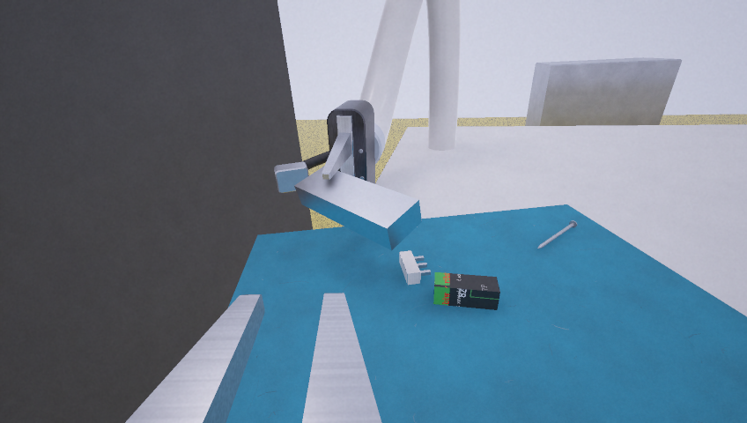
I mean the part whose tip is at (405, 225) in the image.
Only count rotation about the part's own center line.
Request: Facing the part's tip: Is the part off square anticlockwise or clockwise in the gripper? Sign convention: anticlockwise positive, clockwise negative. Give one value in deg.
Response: 14
